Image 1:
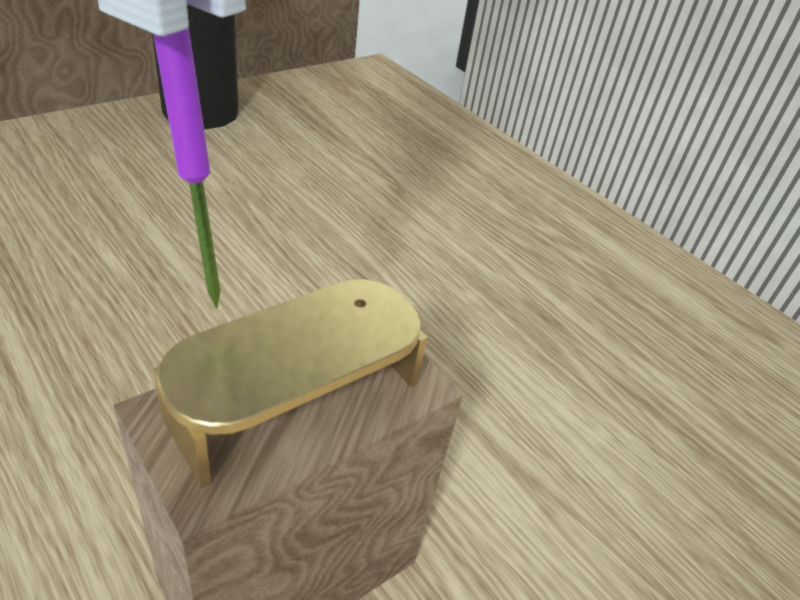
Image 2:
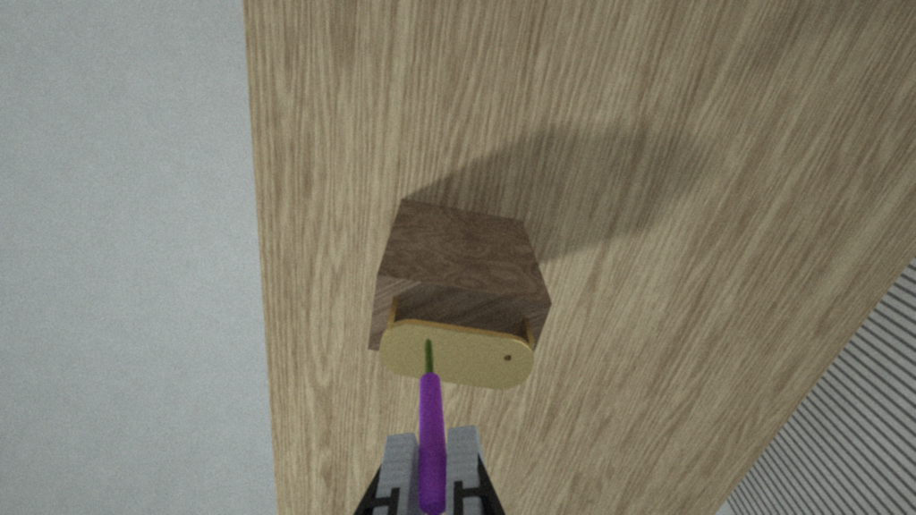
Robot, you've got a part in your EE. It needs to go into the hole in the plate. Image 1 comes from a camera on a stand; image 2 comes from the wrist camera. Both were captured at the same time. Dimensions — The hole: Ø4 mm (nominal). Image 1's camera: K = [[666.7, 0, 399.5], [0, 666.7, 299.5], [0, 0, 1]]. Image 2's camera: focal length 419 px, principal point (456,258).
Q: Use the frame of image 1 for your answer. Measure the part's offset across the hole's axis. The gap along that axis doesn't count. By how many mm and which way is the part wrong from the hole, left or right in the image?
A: 42.9 mm left
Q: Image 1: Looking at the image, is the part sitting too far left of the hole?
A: Yes
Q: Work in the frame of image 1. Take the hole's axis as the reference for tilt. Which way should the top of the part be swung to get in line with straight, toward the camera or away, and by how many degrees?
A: Toward the camera, 14°
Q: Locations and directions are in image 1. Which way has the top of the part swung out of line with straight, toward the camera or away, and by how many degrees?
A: Away from the camera, 14°
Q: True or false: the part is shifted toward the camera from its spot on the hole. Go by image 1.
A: True
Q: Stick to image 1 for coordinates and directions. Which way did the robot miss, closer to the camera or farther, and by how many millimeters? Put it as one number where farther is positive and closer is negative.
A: -12.1 mm
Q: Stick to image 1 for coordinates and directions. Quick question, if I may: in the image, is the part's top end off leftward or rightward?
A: It is off 6° leftward.
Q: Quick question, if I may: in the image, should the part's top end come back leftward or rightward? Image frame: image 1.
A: It should come back 6° rightward.
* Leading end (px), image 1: (216,308)
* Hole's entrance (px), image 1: (360,303)
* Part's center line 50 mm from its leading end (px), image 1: (188,135)
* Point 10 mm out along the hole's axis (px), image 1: (362,279)
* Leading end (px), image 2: (428,338)
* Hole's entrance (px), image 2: (507,357)
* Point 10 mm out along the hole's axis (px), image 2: (509,371)
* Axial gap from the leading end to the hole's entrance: 8.0 mm
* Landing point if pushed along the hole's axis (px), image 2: (429,328)
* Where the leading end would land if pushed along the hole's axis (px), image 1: (218,327)
